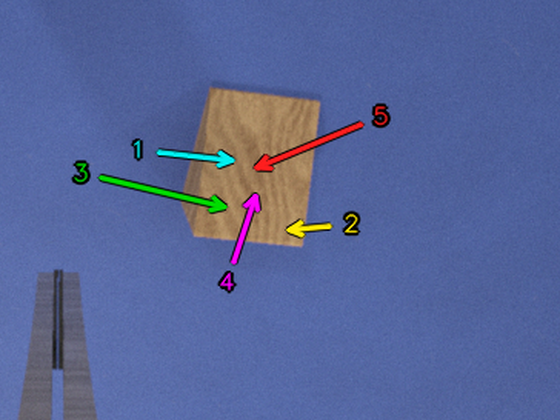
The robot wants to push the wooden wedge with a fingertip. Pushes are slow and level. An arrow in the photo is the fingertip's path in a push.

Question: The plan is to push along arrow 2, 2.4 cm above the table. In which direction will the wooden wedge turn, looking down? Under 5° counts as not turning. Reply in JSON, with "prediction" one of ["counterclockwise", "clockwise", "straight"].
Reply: {"prediction": "clockwise"}
